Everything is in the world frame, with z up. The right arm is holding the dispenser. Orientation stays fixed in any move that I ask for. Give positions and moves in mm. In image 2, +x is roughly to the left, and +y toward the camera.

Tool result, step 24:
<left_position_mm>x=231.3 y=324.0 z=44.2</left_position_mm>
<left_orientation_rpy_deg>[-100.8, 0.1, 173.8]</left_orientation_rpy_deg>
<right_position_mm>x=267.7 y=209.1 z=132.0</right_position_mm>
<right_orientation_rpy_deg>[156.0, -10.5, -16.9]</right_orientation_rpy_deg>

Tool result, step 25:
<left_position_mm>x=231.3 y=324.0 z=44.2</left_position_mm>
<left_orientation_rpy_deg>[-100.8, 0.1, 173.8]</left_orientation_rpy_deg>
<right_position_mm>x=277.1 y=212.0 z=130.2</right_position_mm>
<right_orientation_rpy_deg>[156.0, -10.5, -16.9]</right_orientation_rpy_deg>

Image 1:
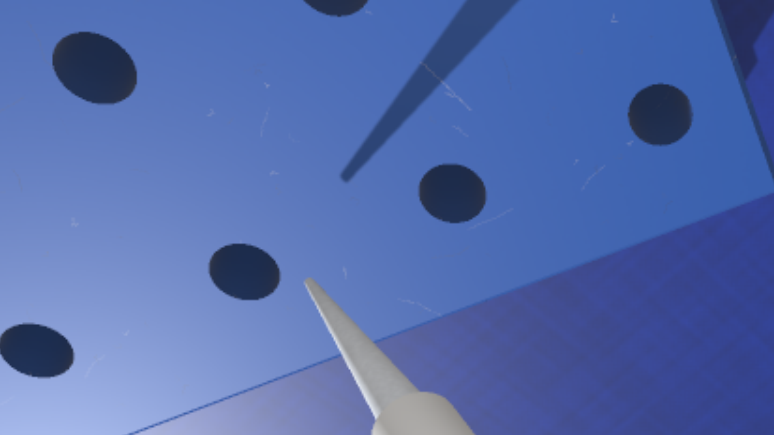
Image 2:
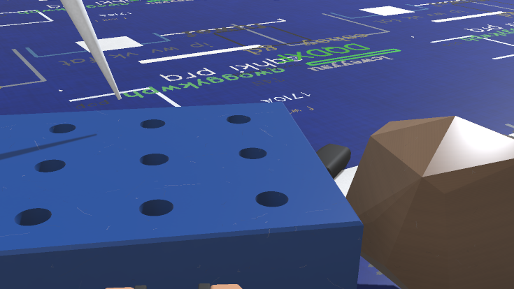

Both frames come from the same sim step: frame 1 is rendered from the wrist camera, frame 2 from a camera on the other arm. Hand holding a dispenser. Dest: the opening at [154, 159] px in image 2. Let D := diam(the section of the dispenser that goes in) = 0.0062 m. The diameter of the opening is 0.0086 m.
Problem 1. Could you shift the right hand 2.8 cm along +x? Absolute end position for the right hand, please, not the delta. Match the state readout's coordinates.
x=305.1 y=212.0 z=130.2

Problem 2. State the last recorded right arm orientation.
[156.0, -10.5, -16.9]

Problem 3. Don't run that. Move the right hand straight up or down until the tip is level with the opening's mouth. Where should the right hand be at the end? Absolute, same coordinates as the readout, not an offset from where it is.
x=277.1 y=212.0 z=120.9
